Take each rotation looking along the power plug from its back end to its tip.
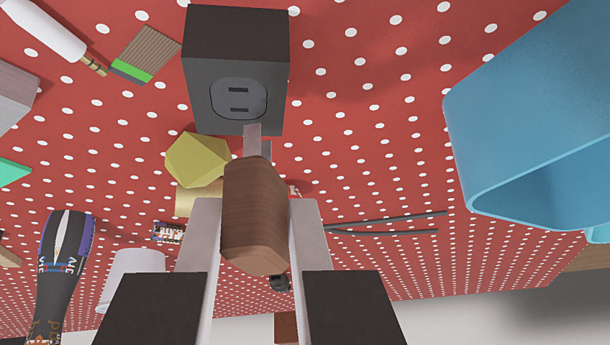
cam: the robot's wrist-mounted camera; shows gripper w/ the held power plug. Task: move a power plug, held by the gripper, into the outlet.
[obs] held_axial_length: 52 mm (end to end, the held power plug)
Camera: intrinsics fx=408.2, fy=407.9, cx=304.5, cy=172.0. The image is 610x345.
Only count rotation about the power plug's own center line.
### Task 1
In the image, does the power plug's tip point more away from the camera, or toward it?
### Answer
Away
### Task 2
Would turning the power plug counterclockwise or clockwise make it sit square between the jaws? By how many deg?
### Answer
Clockwise, 20°
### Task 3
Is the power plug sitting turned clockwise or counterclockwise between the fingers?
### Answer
Counterclockwise
